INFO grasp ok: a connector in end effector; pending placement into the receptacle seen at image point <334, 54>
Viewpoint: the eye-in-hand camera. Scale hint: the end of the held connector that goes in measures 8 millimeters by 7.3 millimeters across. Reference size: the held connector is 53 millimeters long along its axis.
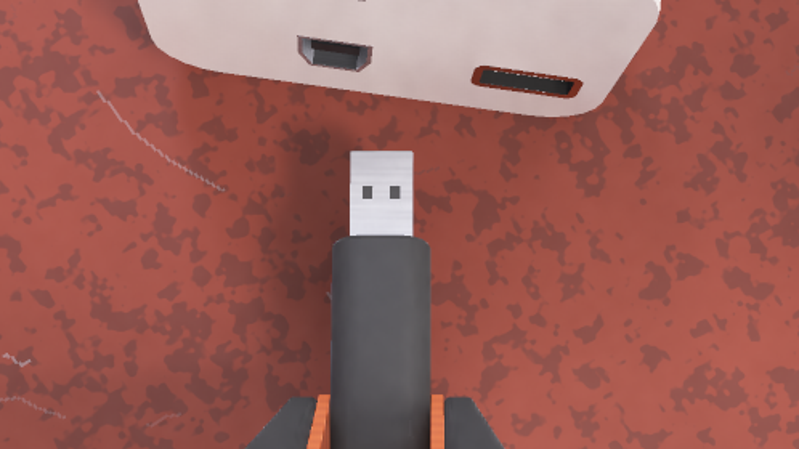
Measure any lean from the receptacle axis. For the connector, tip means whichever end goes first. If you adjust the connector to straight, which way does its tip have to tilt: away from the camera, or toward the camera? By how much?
Toward the camera, 4 degrees
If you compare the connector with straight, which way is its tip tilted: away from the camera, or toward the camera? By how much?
Away from the camera, 4 degrees
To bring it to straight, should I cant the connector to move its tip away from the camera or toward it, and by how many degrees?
Tip toward the camera, 4°
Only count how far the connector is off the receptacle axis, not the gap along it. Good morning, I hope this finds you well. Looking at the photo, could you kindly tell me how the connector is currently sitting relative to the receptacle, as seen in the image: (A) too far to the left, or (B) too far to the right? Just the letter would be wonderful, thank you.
B
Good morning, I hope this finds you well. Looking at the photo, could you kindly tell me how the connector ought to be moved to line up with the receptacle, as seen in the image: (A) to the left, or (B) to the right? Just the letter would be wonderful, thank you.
A
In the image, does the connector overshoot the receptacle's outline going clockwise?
No.
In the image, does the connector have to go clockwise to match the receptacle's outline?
Yes.
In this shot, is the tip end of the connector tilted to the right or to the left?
It's tilted to the left.
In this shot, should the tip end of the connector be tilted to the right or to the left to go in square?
It should be tilted to the right.
